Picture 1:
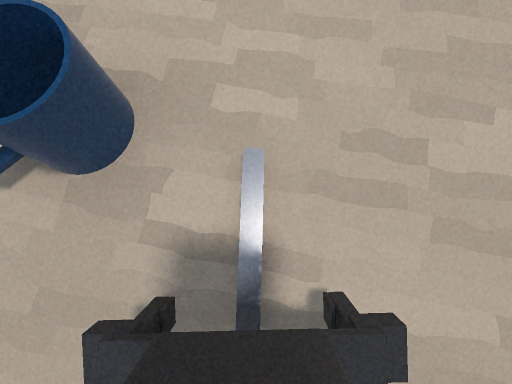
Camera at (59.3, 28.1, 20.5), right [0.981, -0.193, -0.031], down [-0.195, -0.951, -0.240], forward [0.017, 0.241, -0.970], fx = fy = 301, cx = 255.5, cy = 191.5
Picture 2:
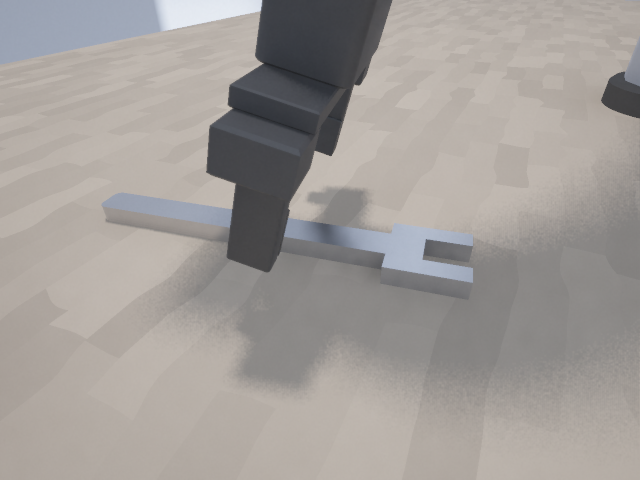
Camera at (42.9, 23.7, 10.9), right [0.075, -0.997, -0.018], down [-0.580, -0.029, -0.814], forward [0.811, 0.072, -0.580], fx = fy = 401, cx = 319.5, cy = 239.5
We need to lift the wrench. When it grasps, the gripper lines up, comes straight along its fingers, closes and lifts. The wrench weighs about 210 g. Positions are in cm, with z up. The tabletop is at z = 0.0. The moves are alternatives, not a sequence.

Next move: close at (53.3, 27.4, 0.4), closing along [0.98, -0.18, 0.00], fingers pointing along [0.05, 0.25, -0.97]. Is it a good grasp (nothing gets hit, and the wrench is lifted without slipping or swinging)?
No.

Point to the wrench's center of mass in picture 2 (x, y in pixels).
(286, 234)

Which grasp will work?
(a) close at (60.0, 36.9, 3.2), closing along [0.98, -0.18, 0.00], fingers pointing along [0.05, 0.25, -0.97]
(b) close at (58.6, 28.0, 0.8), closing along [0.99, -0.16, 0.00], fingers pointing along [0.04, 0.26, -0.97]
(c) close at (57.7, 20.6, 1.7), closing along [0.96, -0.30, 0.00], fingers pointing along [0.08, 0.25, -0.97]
(b)

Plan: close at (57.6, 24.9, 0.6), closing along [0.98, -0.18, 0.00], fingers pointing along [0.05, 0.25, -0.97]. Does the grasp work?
Yes.

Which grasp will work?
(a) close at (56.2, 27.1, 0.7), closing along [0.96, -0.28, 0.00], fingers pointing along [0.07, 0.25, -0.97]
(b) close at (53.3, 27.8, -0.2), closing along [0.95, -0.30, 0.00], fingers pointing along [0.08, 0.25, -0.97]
(a)
